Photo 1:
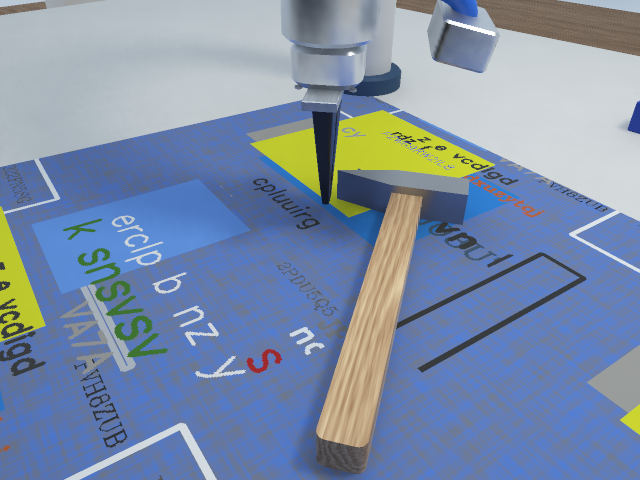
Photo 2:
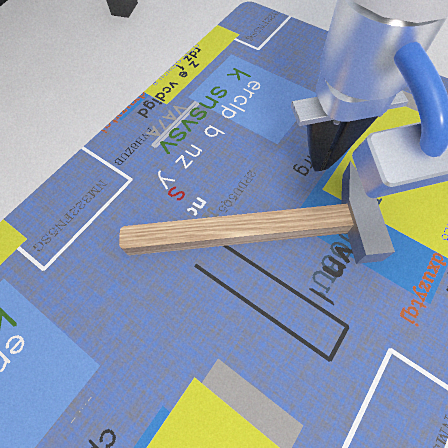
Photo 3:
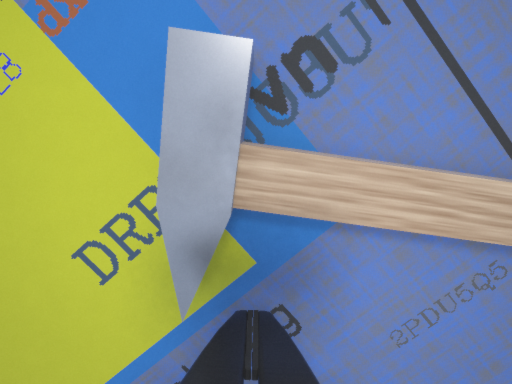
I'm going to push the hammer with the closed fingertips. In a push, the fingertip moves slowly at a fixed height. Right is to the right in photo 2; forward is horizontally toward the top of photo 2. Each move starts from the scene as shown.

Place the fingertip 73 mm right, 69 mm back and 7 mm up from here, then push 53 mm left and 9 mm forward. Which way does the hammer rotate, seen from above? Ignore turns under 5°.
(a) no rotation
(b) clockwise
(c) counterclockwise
a

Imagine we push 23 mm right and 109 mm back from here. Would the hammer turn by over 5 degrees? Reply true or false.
true

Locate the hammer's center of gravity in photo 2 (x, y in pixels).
(346, 220)
